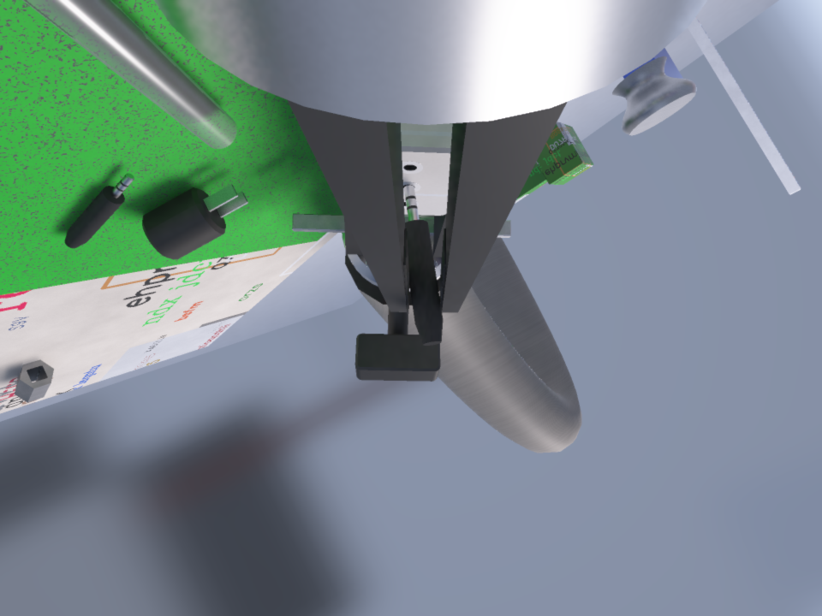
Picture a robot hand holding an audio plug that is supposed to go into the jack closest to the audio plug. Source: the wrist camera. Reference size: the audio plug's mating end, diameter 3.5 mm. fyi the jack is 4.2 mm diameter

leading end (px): [408, 186]
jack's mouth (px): [408, 187]
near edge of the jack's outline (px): [408, 184]
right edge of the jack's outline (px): [414, 187]
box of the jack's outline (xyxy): [402, 184, 414, 189]
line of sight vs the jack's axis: 64 deg

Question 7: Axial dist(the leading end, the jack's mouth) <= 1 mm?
yes
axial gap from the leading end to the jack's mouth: 0.3 mm
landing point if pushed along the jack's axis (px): [408, 185]

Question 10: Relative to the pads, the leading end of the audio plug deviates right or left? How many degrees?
left, 9 deg

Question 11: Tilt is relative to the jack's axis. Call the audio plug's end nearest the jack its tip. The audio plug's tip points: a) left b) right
a

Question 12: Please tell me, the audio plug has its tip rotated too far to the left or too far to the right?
Too far to the left.

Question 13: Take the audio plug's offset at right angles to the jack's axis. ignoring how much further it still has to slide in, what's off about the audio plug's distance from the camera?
it's too close

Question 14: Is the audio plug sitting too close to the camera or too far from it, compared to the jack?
Too close

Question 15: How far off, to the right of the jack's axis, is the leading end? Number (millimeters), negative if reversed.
0.0

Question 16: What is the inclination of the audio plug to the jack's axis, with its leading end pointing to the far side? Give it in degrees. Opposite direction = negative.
1
